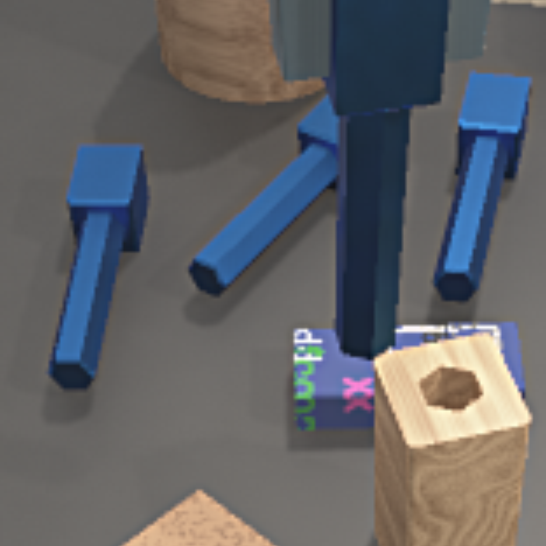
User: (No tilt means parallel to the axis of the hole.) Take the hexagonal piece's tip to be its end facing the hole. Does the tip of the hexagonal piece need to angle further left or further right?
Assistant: Further right
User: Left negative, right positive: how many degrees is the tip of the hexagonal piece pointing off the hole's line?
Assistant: -2°
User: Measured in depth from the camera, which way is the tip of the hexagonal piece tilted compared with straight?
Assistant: Away from the camera
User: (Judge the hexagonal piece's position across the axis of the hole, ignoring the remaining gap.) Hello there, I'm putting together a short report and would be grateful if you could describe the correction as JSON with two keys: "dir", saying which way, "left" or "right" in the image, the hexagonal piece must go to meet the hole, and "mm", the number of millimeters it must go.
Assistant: {"dir": "right", "mm": 17}
